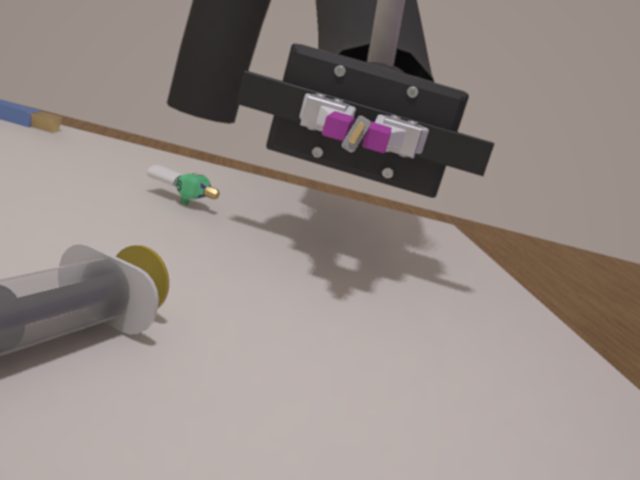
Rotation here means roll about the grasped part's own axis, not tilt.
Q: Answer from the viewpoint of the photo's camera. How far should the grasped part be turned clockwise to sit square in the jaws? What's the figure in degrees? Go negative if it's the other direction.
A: -15
